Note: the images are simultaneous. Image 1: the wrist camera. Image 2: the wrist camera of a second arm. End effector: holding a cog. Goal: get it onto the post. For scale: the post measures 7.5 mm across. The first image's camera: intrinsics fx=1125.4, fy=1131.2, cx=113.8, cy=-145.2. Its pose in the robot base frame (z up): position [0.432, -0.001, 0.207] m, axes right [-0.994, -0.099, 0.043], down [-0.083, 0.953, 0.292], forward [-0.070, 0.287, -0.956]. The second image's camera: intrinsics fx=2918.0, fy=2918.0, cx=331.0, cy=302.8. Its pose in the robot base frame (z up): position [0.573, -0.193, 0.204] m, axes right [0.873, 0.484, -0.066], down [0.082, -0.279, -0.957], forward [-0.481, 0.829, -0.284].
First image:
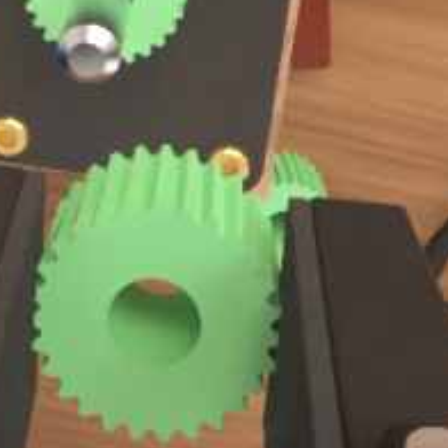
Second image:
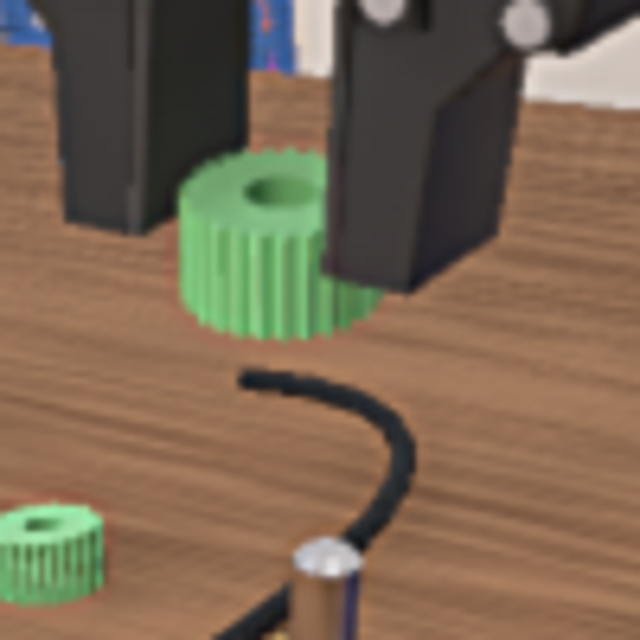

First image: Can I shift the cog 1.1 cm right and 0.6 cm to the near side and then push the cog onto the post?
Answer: Not yet. That move goes the wrong way. Swing the cog's rear end 2° right and 8° to the far side, pivoting on its leading end. Move the cog 1.1 cm left and 0.6 cm to the near side. Then push it straight on.
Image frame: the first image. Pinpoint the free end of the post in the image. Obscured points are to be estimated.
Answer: (87, 59)
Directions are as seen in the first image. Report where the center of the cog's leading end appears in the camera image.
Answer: (162, 254)
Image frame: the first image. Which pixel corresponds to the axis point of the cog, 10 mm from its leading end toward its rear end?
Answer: (155, 310)
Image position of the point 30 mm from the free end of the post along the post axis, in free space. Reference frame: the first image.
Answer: (49, 211)
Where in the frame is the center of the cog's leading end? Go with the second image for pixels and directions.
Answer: (281, 292)
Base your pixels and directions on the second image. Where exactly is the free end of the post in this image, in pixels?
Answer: (328, 547)
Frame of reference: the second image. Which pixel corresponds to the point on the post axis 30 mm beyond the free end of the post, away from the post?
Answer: (342, 284)
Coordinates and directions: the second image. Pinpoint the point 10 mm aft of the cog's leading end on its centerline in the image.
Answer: (281, 209)
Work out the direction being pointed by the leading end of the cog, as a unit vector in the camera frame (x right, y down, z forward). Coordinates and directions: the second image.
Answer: [-0.01, 0.88, 0.47]
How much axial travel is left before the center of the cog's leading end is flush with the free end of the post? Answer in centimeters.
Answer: 2.5 cm
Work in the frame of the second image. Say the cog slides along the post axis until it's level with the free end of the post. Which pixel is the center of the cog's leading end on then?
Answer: (272, 503)
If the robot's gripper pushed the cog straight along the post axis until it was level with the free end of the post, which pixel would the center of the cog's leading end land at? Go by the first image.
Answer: (172, 122)
